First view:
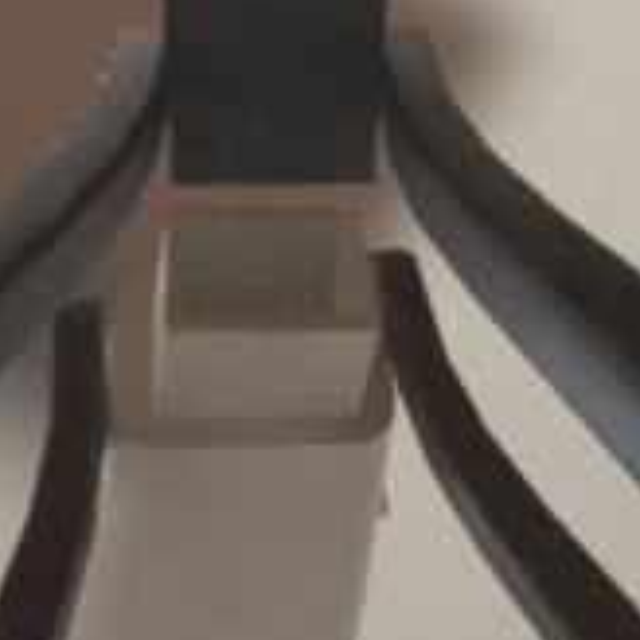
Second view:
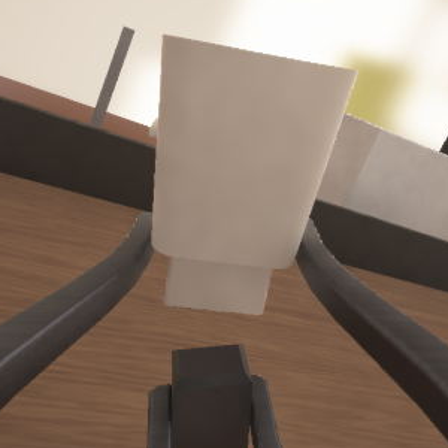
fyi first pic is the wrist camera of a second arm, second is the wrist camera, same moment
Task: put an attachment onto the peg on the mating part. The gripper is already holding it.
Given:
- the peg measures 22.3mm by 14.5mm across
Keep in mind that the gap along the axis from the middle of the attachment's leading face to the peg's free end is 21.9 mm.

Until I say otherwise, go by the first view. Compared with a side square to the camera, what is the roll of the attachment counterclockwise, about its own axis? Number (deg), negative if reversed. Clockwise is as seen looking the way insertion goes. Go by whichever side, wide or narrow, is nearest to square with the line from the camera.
-14
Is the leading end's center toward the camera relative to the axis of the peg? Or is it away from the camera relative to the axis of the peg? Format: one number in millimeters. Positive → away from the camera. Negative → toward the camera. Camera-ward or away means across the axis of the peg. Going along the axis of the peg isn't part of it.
2.4
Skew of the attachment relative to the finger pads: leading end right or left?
right
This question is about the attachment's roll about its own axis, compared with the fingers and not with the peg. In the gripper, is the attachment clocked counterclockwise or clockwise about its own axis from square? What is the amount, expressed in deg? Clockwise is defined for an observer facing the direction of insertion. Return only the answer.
4° counterclockwise
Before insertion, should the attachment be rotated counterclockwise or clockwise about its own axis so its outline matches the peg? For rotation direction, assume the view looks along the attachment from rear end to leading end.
counterclockwise
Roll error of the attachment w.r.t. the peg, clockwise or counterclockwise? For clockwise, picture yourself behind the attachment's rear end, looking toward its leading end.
clockwise
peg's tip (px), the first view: (273, 149)
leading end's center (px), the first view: (270, 263)
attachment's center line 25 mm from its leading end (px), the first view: (245, 389)
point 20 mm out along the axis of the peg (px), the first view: (271, 269)
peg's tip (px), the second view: (210, 360)
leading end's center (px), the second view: (212, 289)
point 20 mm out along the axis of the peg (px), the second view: (213, 300)
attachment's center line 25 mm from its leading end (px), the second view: (228, 208)
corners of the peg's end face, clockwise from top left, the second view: (178, 349), (238, 344), (244, 371), (179, 378)
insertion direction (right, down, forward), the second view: [-0.05, 0.97, 0.24]
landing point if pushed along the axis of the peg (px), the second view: (210, 353)
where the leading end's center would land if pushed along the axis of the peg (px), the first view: (272, 134)
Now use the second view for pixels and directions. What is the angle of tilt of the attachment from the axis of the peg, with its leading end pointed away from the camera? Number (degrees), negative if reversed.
-1
